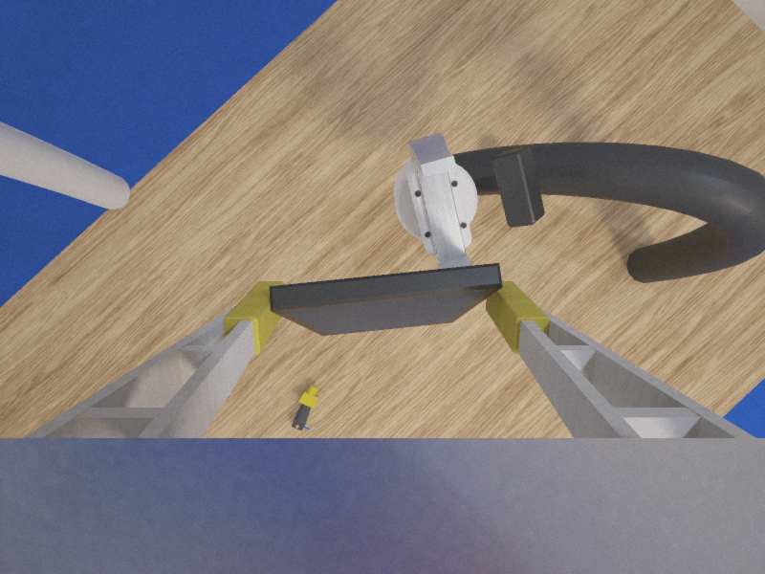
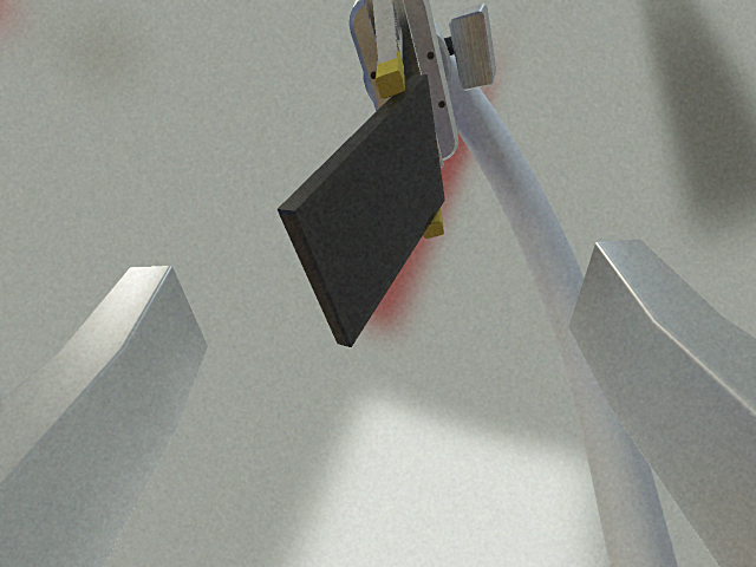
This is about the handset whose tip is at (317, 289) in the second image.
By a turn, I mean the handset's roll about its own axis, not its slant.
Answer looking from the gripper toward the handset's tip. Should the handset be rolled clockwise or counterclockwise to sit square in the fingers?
clockwise
